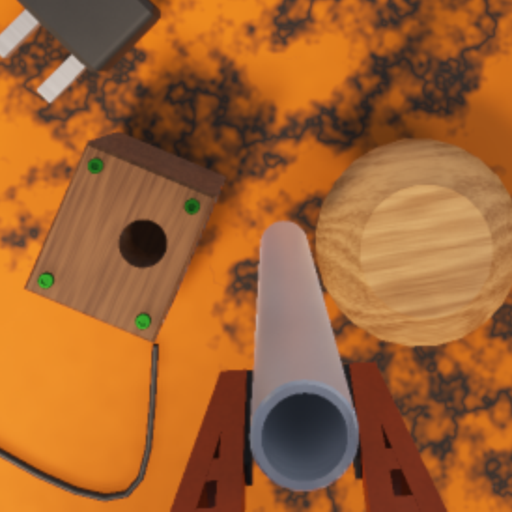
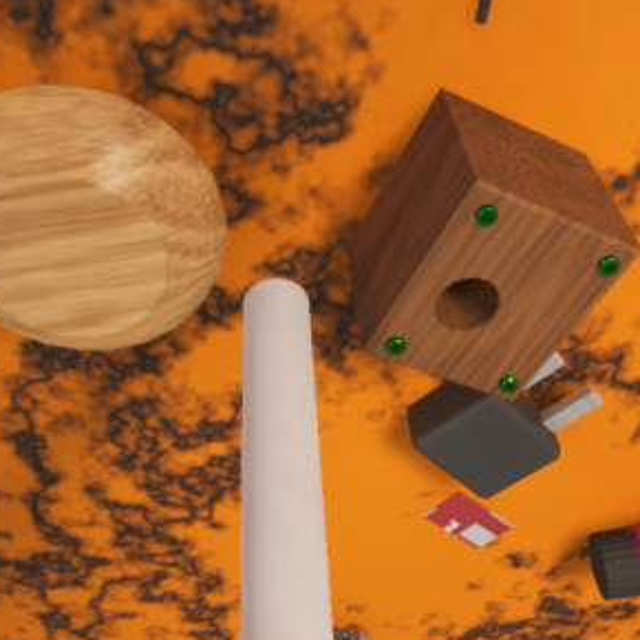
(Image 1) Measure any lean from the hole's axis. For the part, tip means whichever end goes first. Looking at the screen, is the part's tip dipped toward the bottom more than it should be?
Yes

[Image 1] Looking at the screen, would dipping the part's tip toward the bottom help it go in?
No

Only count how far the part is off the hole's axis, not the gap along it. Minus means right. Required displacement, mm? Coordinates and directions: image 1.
42 mm

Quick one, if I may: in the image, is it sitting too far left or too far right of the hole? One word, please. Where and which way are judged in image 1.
right

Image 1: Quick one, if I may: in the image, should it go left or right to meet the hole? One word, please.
left
